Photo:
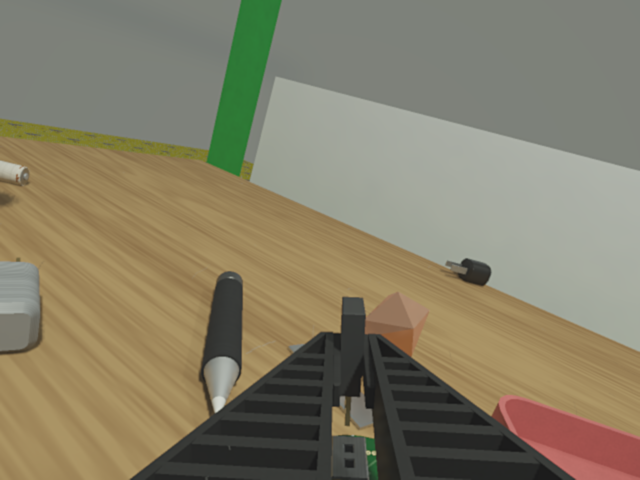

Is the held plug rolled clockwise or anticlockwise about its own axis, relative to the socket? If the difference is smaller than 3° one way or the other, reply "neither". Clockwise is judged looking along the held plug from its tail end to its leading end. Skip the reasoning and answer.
neither
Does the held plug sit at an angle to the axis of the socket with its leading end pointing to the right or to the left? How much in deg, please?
0.0°
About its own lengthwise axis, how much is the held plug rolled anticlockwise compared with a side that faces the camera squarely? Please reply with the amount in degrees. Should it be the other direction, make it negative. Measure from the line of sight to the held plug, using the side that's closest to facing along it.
3.5
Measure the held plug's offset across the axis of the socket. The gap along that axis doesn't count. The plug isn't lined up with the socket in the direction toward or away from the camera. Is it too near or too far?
Too far
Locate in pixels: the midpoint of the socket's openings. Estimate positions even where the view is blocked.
(349, 455)
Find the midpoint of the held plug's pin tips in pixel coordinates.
(346, 418)
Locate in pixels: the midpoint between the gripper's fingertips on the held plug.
(350, 342)
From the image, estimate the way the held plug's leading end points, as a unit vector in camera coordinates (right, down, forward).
[-0.03, 0.96, 0.28]
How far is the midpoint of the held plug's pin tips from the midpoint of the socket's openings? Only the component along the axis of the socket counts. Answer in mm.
1.3 mm
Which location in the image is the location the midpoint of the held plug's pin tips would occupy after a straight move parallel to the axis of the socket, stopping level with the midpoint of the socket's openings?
(346, 422)
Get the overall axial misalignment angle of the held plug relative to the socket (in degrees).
0.0
